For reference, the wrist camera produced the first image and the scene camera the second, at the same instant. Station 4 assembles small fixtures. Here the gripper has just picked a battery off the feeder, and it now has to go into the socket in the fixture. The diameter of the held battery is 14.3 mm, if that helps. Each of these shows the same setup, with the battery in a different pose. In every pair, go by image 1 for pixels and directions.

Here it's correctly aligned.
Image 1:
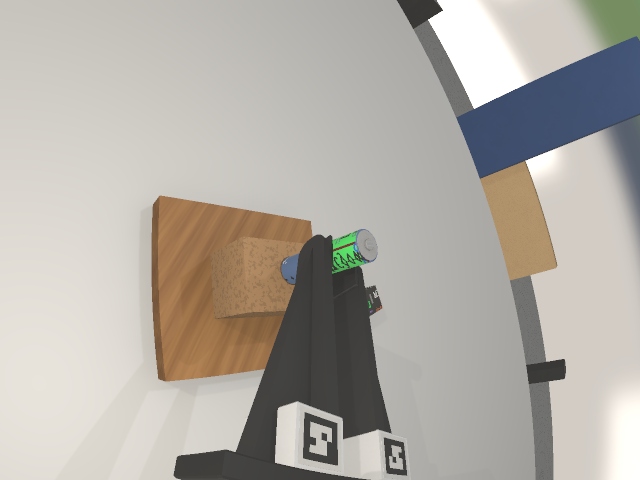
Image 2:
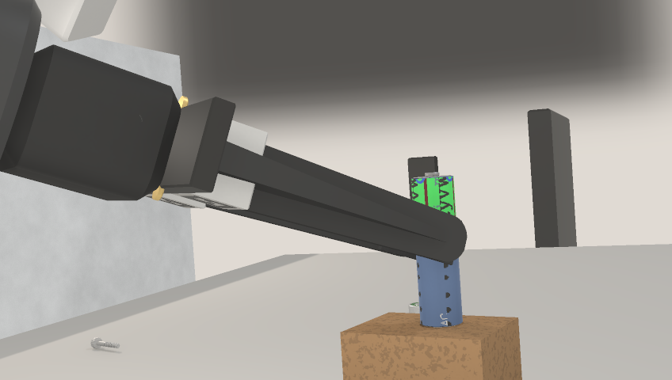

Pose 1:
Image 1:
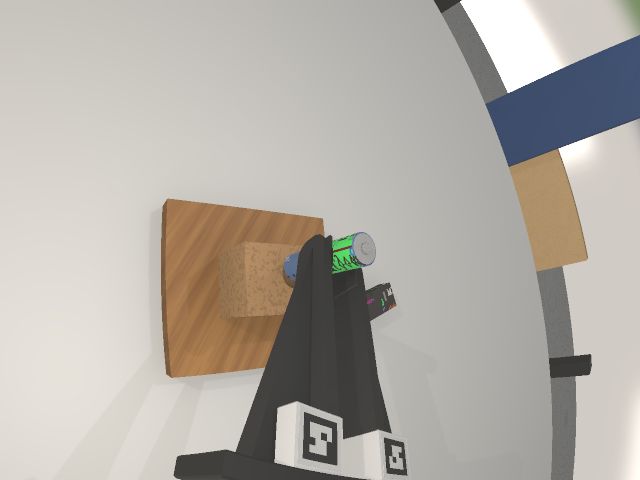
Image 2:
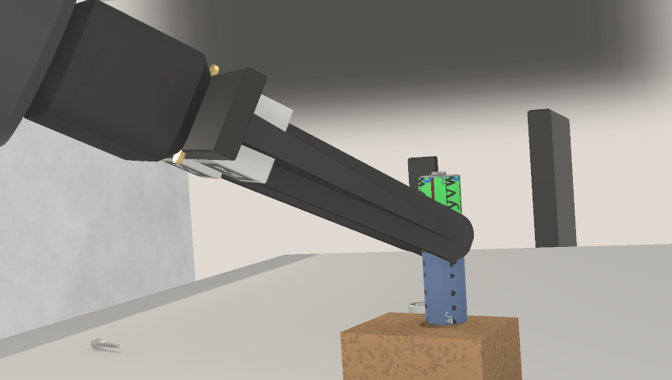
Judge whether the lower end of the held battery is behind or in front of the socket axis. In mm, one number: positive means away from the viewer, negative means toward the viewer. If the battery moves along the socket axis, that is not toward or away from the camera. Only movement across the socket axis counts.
1.1
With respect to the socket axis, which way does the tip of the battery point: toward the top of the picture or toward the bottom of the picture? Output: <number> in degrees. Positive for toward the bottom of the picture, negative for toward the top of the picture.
-1
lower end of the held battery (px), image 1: (295, 267)
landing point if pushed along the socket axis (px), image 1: (294, 267)

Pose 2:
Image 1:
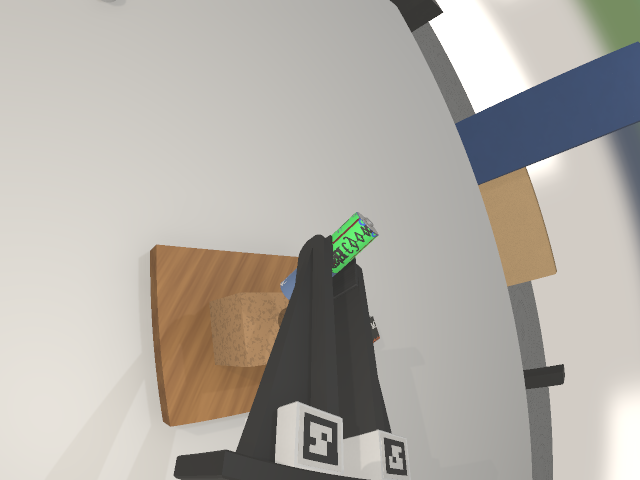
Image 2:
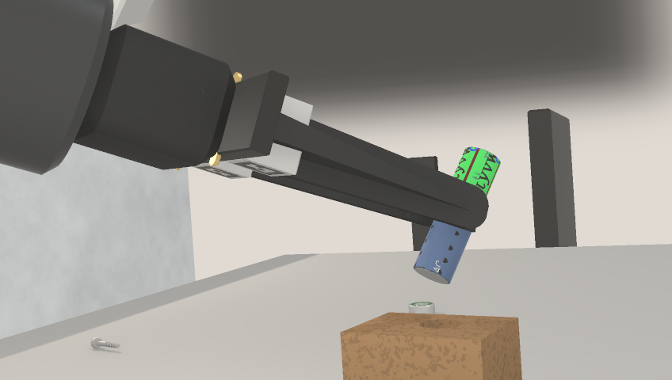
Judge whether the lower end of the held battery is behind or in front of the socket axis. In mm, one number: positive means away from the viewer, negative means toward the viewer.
-7.0
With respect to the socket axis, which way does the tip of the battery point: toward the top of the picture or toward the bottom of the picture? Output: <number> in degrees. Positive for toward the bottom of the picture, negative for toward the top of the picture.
27
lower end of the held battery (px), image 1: (291, 293)
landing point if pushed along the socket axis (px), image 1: (273, 298)
